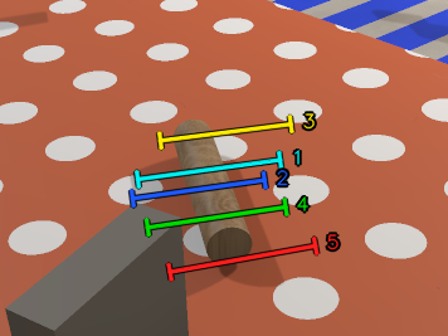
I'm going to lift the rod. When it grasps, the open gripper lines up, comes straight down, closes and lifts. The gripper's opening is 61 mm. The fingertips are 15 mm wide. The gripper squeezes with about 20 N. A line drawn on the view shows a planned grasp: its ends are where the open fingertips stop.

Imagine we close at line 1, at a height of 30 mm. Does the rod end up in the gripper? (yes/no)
no
